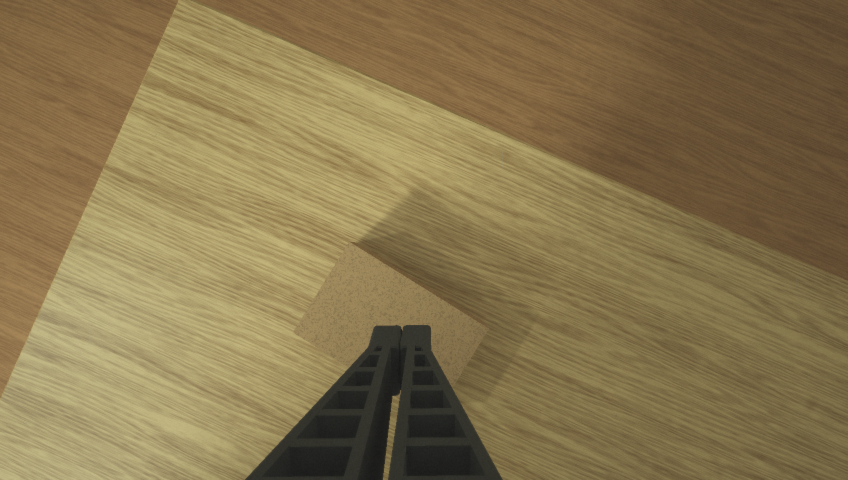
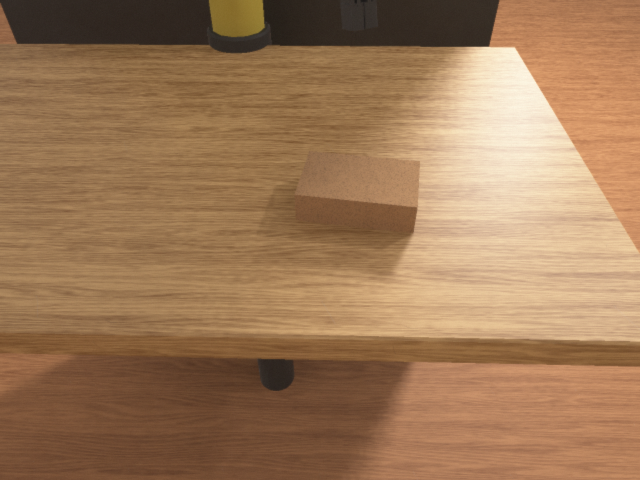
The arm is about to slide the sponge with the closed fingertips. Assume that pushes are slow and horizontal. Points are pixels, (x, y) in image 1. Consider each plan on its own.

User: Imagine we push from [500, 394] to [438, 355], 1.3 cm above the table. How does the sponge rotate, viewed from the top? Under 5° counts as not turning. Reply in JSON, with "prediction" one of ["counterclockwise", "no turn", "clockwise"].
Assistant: {"prediction": "no turn"}

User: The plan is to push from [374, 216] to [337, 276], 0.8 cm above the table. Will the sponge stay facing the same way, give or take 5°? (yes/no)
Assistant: no

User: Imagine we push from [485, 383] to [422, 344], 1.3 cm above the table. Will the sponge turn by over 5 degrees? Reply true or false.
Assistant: false

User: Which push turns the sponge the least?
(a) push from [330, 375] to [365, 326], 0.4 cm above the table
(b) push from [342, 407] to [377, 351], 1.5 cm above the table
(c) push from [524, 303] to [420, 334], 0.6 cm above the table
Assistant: (b)

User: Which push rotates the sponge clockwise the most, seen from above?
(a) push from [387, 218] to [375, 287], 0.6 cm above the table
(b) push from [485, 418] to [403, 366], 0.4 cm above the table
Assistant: (b)

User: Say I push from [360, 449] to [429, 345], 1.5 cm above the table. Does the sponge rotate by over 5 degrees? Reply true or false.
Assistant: true
